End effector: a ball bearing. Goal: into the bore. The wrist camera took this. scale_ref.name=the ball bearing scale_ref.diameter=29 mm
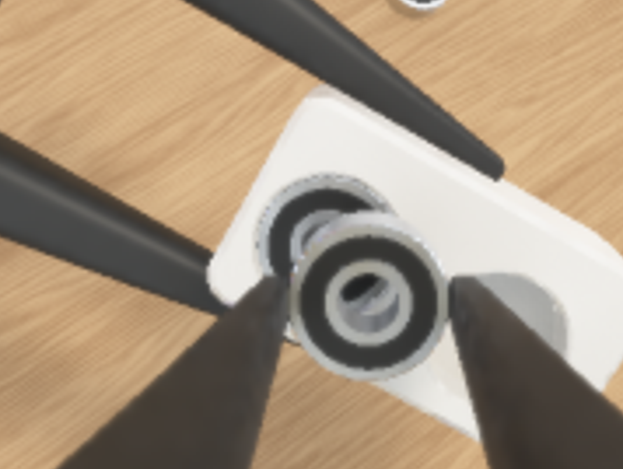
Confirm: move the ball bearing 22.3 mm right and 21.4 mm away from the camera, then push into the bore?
No. Tilt the ball bearing's tail end 2 degrees away from the camera, pivoting on its leading end. Then make that move, and push it straight in.
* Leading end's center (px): (368, 286)
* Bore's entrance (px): (497, 342)
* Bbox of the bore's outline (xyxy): [426, 275, 567, 408]
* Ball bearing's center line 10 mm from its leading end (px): (368, 299)
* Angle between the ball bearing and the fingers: 3 degrees
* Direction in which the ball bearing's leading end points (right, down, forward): [0.02, -0.19, 0.98]
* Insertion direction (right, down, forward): [0.02, -0.24, 0.97]
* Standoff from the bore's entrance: 13.6 mm
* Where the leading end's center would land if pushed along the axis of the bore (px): (368, 268)
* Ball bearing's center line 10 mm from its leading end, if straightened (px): (368, 301)
